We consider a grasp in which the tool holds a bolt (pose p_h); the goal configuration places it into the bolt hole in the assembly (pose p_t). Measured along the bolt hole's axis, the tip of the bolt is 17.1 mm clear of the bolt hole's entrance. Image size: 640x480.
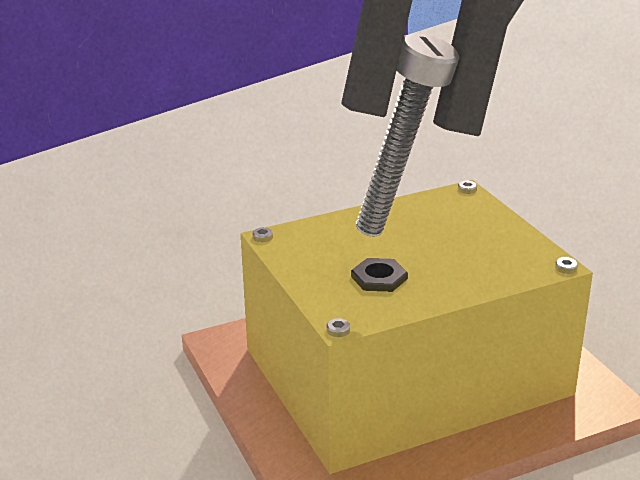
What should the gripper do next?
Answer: Swing the bolt's tail end 15.3 degrees left and 3.4 degrees to the far side, pivoting on its tip. Shift the bolt 3.2 mm right and 5.7 mm to the far side. Then slide it straight in.
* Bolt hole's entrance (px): x=379, y=270
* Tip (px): x=368, y=229
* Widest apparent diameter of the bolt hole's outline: 29 px
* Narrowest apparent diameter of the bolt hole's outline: 15 px
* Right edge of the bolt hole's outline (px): x=393, y=270
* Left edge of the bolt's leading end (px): x=355, y=225
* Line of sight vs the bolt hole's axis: 58.0 degrees
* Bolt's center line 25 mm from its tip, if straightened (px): x=370, y=147
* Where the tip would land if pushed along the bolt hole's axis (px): x=368, y=280
